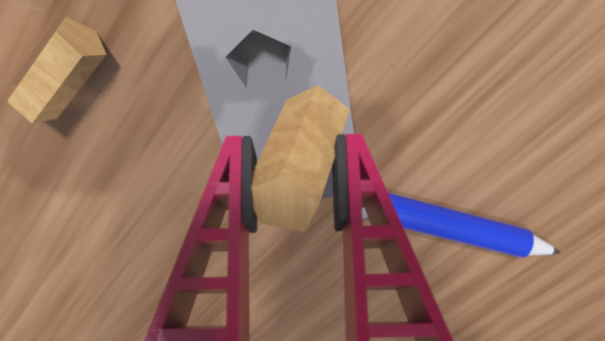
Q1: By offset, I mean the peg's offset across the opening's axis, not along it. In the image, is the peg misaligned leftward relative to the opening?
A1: No
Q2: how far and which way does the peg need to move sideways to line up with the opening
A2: 14.5 mm left
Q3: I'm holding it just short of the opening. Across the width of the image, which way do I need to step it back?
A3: To the left.
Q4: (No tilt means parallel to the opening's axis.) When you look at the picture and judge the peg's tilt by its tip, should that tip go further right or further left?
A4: The tip should go further left.
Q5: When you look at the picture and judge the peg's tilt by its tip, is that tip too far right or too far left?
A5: The tip is too far right.
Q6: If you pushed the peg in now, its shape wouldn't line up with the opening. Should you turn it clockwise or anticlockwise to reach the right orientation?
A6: Turn it anticlockwise.
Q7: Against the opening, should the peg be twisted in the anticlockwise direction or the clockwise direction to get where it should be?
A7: anticlockwise
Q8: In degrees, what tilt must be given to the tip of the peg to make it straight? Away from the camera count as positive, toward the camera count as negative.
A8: +3°
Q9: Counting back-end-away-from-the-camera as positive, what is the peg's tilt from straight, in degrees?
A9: 3 degrees
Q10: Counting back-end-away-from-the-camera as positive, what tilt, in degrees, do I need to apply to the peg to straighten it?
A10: -3 degrees
